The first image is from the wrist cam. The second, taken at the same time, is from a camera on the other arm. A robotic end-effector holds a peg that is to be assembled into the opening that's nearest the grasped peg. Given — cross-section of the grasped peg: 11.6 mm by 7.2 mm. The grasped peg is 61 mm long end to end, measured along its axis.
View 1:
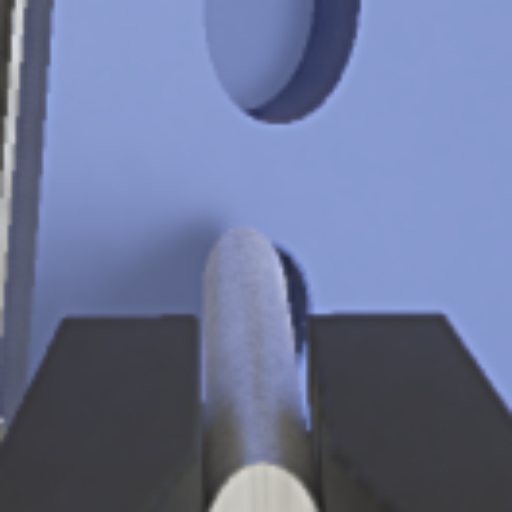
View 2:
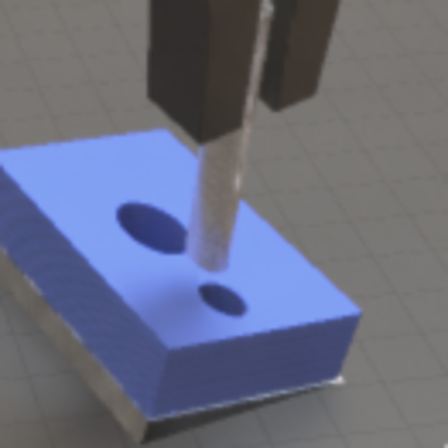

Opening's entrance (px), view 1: (263, 318)
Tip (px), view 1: (244, 292)
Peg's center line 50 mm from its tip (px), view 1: (259, 496)
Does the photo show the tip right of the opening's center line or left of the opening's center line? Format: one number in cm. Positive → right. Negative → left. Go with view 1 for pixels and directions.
-0.40
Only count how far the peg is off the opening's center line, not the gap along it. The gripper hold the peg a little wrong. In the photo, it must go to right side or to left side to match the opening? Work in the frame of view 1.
Right side
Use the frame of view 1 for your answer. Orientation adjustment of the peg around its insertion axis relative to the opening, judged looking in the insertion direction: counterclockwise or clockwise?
clockwise
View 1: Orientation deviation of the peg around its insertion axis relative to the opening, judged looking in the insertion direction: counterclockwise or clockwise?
counterclockwise
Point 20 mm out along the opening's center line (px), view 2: (248, 215)
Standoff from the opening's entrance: 0.89 cm
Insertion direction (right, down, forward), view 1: [-0.18, 0.07, 0.98]
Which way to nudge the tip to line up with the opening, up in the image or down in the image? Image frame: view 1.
Down
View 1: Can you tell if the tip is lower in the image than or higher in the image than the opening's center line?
Higher
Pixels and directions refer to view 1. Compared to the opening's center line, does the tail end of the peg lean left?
Yes
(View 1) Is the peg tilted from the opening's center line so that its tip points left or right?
Right
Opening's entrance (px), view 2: (223, 298)
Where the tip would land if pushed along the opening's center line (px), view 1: (220, 276)
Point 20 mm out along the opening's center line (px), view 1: (325, 361)
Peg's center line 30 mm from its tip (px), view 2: (225, 140)
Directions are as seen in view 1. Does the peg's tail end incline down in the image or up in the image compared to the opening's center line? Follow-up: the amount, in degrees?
Down, 5°
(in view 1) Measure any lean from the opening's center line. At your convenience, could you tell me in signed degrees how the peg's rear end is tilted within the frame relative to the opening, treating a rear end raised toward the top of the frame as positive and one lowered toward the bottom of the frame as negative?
-5°
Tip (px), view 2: (207, 256)
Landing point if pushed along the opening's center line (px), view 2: (197, 292)
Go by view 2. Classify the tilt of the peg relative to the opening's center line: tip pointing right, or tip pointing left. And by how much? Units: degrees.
Right, 5°
